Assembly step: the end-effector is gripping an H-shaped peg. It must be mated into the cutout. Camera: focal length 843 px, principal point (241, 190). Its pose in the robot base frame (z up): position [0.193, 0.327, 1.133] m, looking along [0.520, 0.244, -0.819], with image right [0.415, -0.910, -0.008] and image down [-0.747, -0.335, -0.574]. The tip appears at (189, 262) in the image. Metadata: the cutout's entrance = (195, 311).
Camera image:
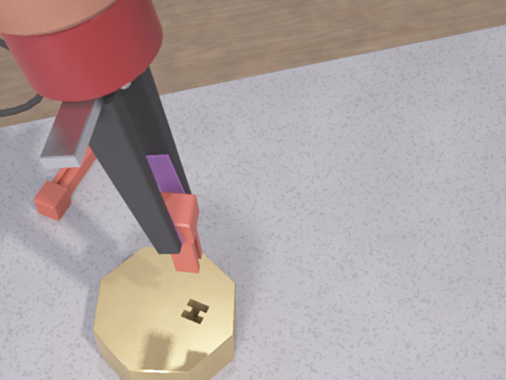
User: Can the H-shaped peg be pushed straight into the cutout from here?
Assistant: Not yet. Tilt the H-shaped peg's rear end 4 degrees to the right and 6 degrees away from the viewer, pivoting on its tip. Turn it 17 degrees clockwise, as seen from its rear end. Move the H-shaped peg 9.1 mm away from the viewer. Then slide it straight in.
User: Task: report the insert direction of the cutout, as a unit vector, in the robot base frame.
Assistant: [0.00, 0.00, -1.00]
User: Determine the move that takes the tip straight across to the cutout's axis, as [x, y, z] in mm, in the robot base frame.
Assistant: [7.8, 4.7, 0.0]
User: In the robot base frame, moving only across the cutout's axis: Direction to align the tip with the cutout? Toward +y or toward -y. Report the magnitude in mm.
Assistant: 4.7 mm +y
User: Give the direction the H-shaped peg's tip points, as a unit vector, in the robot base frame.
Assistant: [0.12, 0.00, -0.99]
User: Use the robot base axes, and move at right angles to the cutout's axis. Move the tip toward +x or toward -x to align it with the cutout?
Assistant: +x
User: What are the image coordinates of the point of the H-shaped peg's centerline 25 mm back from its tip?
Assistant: (183, 241)
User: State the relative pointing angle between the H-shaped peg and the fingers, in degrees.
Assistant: 15
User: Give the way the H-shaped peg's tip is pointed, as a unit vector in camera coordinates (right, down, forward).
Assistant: [0.06, 0.48, 0.87]
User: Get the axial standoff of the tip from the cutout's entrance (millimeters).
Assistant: 73.9
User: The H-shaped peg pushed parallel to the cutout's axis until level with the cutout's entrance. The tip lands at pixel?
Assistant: (196, 324)
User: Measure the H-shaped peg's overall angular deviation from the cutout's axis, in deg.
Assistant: 7
